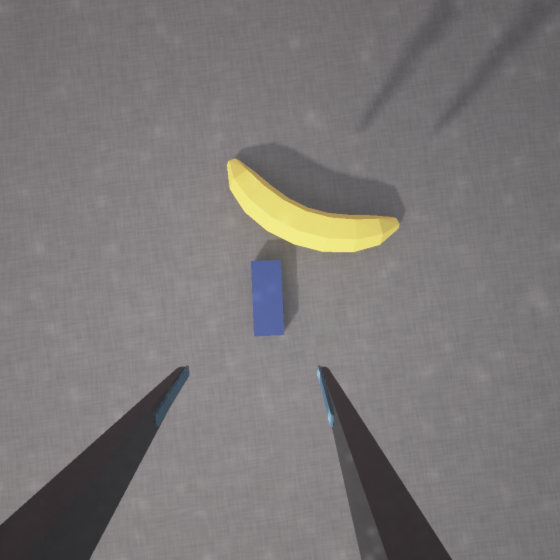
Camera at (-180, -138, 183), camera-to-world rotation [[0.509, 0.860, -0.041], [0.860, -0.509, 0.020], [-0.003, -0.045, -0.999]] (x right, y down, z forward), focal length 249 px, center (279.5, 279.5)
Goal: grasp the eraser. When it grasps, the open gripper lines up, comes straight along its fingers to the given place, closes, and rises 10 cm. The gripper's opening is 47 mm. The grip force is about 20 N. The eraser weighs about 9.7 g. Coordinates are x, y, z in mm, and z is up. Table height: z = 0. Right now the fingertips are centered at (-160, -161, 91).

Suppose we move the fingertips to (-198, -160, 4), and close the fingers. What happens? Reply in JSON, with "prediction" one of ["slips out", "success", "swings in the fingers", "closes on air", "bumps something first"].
{"prediction": "bumps something first"}
